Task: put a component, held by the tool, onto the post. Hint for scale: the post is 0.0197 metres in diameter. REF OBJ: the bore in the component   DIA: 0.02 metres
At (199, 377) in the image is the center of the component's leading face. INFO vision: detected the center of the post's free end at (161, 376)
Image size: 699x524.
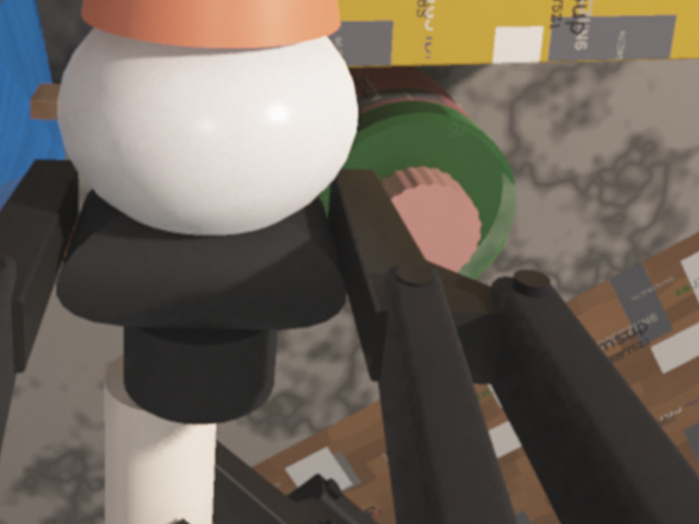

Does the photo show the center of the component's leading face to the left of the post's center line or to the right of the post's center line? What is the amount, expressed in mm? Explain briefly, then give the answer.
Leading end at (199, 377), post at (161, 376)
Gap along the axis ≈ 0.1 mm
Pushed straight on, it lands at (199, 377)
Its miss has a component of 37.8 px to the right
Scale that way ≈ 5.73 px/mm
Offset = 37.8 / 5.73 = 6.6 mm
So: 6.6 mm right
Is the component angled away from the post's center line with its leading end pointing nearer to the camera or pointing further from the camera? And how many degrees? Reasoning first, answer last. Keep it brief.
If it were straight, the component would be seen about 55° from end-on
It's seen about 55° from end-on
Its rear end leans 55 - 55 = 0°
So: 0°
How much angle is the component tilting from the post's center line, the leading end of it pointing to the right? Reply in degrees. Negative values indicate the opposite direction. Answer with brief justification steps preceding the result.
Leading end at (199, 377)
50 mm back along its center line: (208, 105)
If it were straight, that would be at (208, 105)
The difference has a component of 0.0 px to the right
At about 6.39 px/mm, that's 0.0 / 6.39 = 0.0 mm
Its rear end leans asin(0.0 / 50) = 0° that way
So: 0
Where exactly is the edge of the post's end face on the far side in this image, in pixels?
(163, 344)
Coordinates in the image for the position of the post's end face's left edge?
(104, 375)
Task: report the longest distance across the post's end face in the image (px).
113
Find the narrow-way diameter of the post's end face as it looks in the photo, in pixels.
67
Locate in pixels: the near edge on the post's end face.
(159, 412)
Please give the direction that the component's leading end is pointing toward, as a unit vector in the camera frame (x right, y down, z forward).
[-0.04, 0.94, 0.33]
